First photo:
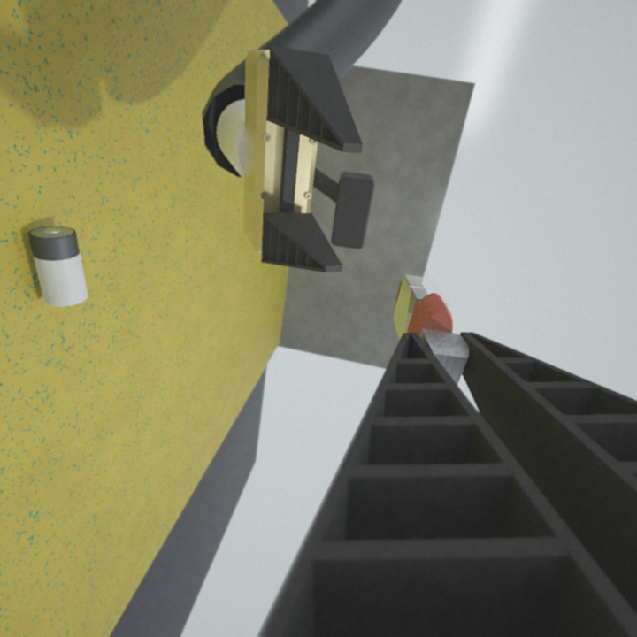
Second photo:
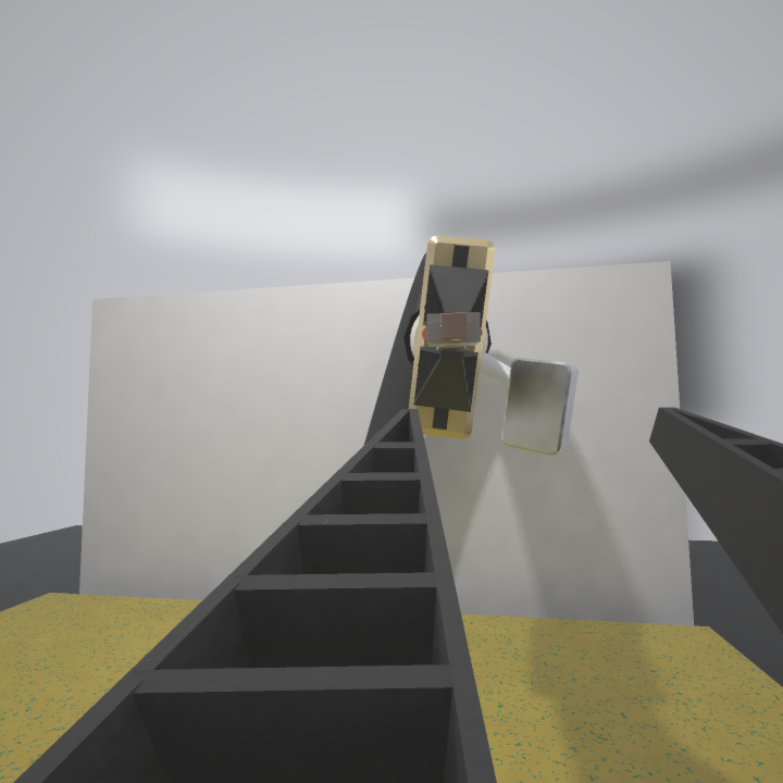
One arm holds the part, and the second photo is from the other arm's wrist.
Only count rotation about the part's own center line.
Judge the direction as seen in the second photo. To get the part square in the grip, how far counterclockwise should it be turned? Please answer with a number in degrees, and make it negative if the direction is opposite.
-8
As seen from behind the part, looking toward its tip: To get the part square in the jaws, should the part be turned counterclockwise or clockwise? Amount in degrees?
8° counterclockwise
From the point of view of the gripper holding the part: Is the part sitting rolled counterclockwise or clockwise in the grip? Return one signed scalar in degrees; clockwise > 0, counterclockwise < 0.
8
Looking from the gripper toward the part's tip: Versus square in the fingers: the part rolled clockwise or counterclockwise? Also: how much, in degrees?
8° clockwise
